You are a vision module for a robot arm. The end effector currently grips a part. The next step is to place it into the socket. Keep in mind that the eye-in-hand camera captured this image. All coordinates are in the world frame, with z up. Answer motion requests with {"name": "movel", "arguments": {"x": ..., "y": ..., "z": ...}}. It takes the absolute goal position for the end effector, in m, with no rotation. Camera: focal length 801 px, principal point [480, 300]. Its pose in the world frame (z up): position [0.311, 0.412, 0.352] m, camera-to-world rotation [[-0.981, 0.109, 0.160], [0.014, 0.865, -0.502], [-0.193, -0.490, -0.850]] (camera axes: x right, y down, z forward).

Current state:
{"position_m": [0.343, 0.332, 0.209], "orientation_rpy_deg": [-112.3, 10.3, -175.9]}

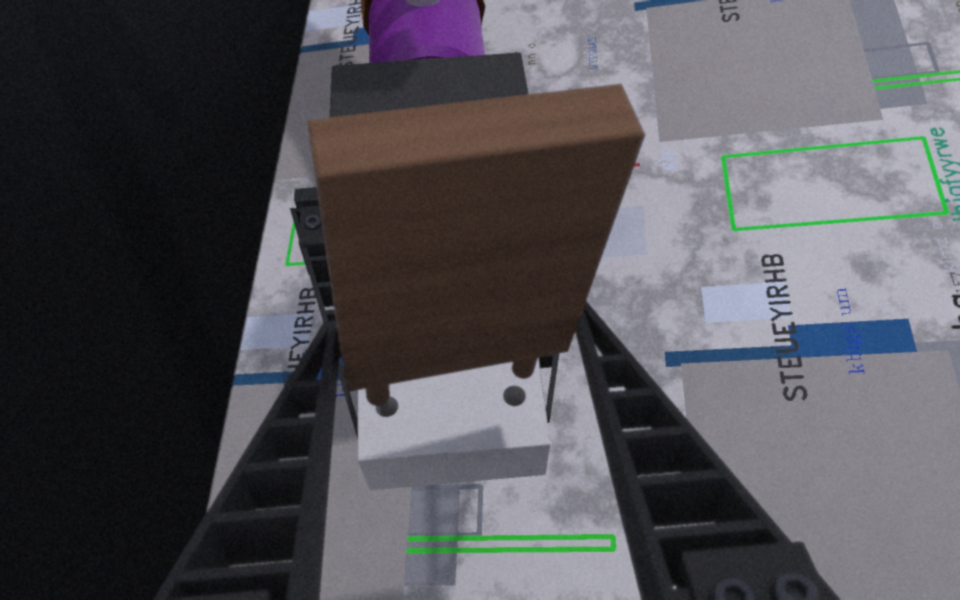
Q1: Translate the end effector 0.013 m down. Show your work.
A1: Now at [0.343, 0.332, 0.209]
Move by [0.000, 0.000, -0.013]
x: 0.343 + 0.000 = 0.343
y: 0.332 + 0.000 = 0.332
z: 0.209 - 0.013 = 0.196
Answer: {"name": "movel", "arguments": {"x": 0.343, "y": 0.332, "z": 0.196}}
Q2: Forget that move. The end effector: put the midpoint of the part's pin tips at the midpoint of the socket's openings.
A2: {"name": "movel", "arguments": {"x": 0.350, "y": 0.324, "z": 0.180}}
